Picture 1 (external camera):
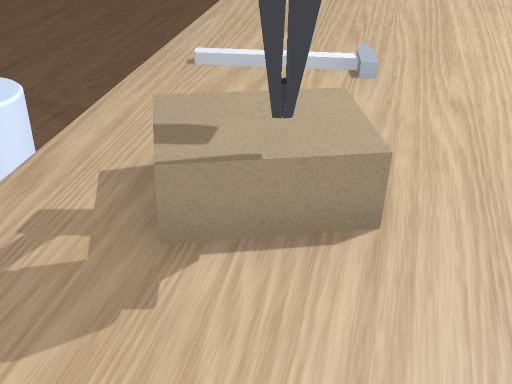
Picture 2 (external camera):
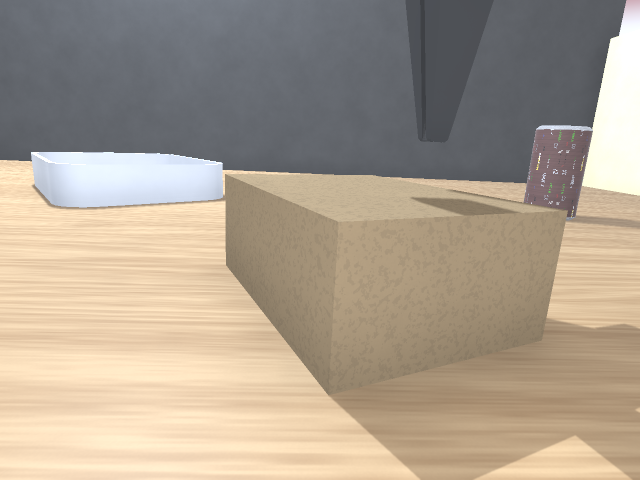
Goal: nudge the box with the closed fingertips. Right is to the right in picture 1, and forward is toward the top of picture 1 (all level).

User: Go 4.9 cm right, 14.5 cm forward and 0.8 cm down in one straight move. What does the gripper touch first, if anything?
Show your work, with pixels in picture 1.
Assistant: Path of the gripper's tip: (281, 114) to (331, 54)
Height above the table: 9.2 cm to 8.4 cm
Nothing is in the way.
Answer: Nothing
